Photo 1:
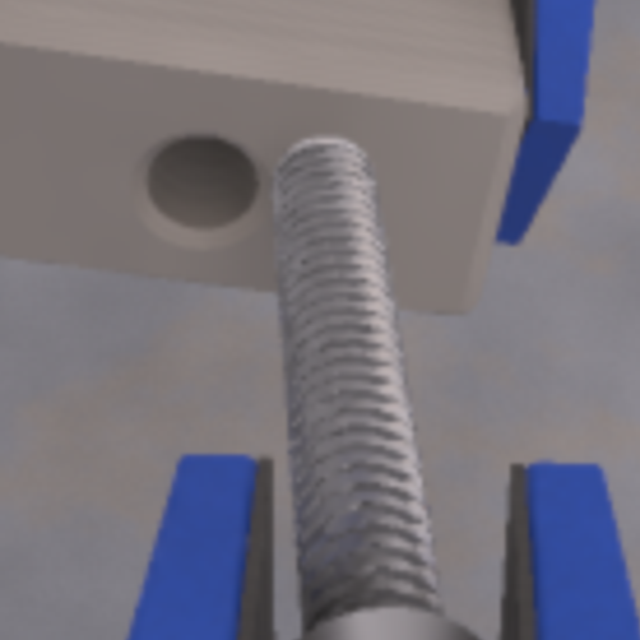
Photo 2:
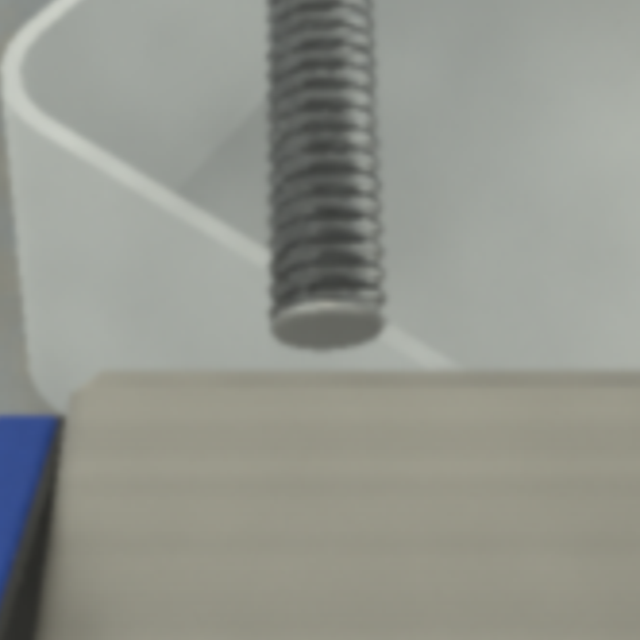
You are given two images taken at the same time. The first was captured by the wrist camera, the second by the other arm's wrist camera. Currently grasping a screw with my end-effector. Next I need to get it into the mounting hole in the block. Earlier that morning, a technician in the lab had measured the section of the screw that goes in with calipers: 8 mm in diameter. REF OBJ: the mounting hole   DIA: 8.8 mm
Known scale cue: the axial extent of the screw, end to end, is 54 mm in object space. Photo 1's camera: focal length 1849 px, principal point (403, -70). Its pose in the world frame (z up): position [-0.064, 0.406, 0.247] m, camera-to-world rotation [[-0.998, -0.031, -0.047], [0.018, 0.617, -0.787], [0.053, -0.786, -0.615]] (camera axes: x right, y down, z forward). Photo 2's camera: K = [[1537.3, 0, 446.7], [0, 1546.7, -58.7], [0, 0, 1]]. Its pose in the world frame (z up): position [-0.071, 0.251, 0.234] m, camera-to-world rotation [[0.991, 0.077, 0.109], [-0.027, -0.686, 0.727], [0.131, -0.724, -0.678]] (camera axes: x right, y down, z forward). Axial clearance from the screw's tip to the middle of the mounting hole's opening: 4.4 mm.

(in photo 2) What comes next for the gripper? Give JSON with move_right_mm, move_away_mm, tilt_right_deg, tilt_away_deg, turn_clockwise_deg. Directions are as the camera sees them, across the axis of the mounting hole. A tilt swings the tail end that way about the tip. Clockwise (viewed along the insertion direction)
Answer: {"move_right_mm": 8.9, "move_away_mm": 5.4, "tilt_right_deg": 4, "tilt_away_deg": 1, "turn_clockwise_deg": 0}
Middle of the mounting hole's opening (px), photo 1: (201, 191)
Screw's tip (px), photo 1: (323, 177)
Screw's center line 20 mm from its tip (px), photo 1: (342, 346)
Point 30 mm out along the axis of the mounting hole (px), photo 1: (169, 460)
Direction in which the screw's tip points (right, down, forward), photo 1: [-0.10, -0.43, 0.90]
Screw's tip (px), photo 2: (328, 331)
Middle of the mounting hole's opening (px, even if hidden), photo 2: (461, 426)
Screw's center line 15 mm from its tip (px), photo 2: (323, 126)
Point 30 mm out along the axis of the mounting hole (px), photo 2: (459, 41)
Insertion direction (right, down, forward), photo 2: [0.00, 0.82, -0.57]
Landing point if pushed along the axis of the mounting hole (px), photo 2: (325, 397)
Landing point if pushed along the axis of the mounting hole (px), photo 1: (324, 146)
